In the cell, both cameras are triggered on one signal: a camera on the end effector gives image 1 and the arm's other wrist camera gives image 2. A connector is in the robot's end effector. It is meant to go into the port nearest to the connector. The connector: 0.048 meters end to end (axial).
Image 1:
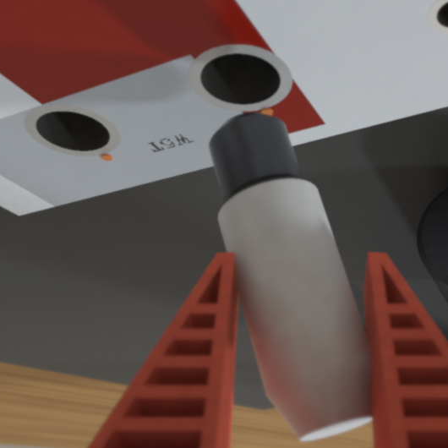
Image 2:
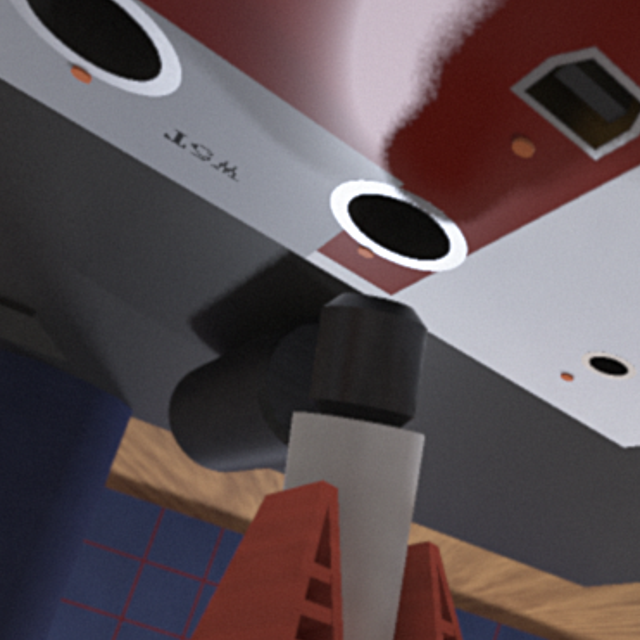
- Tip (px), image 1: x=244, y=129
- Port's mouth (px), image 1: x=240, y=80
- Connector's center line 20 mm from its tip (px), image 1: x=279, y=243
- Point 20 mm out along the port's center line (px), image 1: x=237, y=191
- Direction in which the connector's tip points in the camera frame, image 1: [-0.28, -0.91, 0.32]
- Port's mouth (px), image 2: x=399, y=228
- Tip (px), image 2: x=377, y=303
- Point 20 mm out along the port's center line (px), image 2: x=342, y=385
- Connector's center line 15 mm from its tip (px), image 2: x=358, y=433
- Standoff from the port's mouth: 9.2 mm
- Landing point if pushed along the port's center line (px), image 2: x=403, y=233
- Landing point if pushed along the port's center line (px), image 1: x=246, y=80
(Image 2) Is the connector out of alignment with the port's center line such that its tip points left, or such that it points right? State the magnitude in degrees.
Left, 11°
